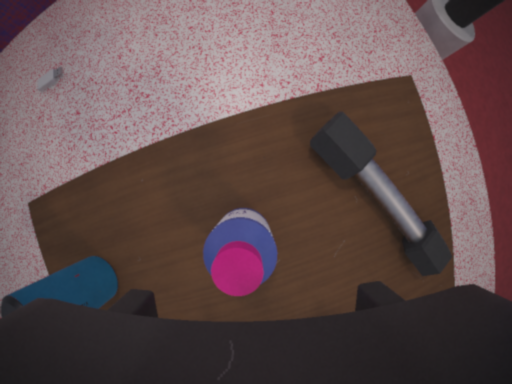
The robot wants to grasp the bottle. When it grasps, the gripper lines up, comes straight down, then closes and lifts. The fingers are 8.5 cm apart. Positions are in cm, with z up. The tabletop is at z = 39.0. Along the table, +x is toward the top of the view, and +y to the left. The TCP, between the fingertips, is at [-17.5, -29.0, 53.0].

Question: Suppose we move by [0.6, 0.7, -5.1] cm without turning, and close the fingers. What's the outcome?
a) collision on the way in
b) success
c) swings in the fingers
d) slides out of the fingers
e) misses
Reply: b

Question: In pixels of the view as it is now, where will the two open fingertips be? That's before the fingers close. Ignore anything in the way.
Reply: [174, 258] and [312, 255]

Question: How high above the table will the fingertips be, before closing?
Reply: 9.0 cm
